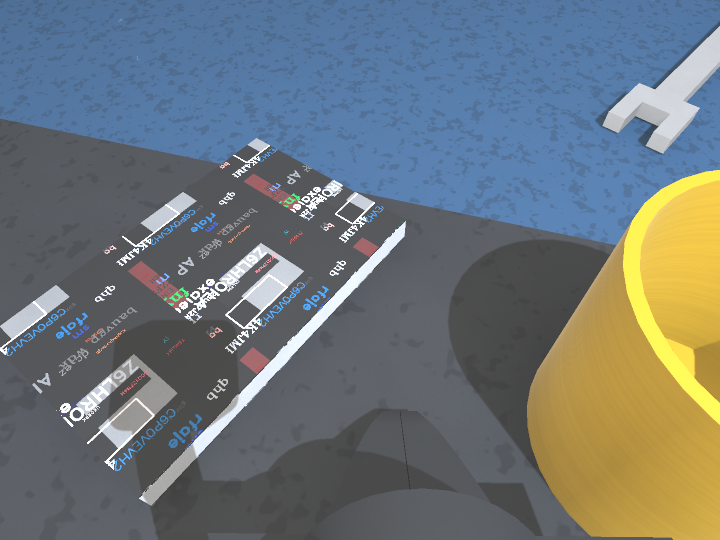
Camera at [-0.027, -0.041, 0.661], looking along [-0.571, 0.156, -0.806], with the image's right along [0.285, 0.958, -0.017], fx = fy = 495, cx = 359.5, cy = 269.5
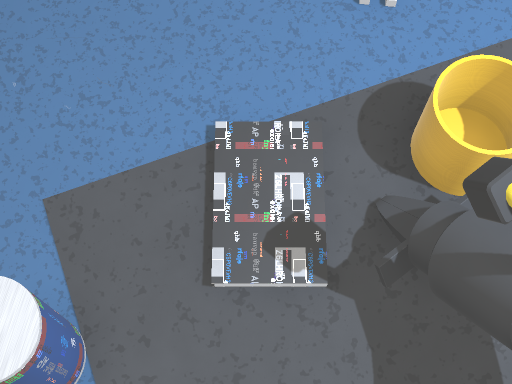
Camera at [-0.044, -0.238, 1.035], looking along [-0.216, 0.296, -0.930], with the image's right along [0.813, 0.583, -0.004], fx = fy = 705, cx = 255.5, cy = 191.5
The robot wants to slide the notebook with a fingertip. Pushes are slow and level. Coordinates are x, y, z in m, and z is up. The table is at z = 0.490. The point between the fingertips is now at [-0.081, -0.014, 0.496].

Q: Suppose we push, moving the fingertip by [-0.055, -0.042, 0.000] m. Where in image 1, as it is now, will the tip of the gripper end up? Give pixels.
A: [249, 313]

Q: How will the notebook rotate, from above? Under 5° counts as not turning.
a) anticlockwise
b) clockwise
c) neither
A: c
